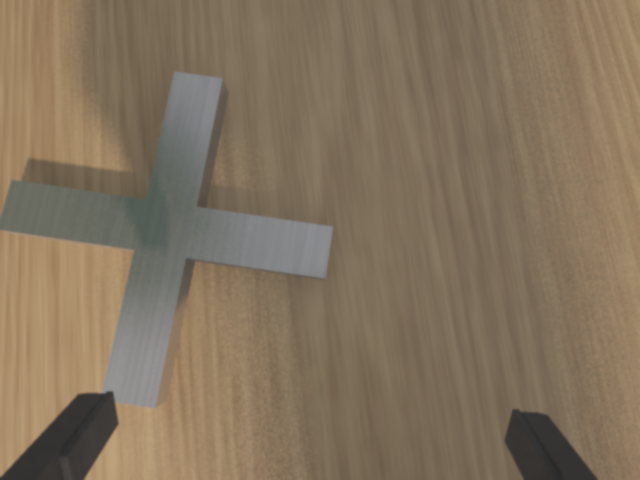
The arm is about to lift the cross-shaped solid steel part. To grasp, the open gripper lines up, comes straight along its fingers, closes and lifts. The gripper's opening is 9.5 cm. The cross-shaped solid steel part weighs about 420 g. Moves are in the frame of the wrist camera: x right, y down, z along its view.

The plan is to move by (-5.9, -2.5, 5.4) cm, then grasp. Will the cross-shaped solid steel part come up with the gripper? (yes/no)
yes

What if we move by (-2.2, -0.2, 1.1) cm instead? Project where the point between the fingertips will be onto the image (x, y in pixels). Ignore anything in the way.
(230, 391)

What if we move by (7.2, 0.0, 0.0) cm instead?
(607, 415)

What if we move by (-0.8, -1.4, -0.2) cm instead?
(279, 361)

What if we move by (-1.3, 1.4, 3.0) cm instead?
(272, 417)
